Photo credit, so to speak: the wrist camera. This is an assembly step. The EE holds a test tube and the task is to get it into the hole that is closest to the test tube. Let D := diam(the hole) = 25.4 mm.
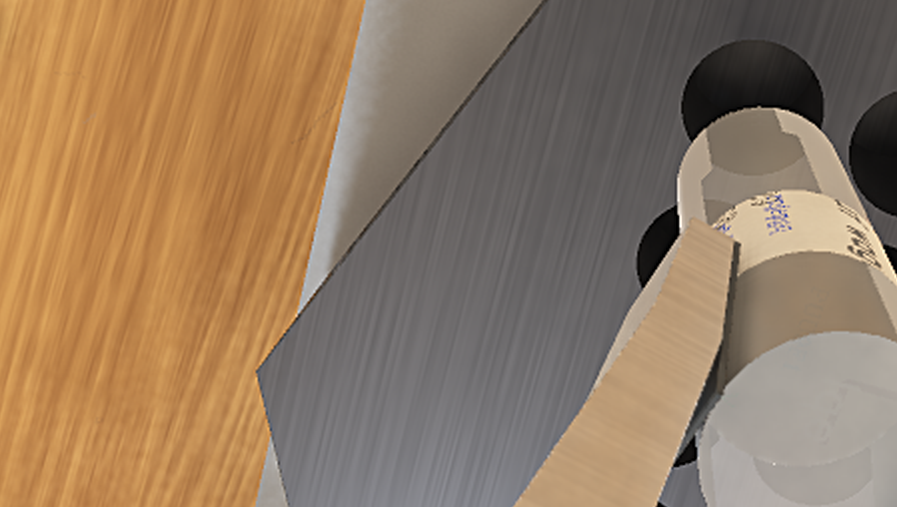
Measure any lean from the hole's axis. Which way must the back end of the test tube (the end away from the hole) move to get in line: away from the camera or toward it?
Away from the camera

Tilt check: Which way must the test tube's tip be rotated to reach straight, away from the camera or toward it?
The tip must be rotated 1.7° toward the camera.

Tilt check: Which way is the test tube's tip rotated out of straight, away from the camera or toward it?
The tip is rotated 1.7° away from the camera.

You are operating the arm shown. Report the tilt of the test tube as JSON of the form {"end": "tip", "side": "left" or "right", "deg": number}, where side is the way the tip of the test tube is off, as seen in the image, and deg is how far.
{"end": "tip", "side": "left", "deg": 4.5}

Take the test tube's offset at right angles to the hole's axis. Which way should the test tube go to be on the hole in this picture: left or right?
left

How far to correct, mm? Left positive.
0.8 mm

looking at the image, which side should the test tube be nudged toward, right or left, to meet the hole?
left
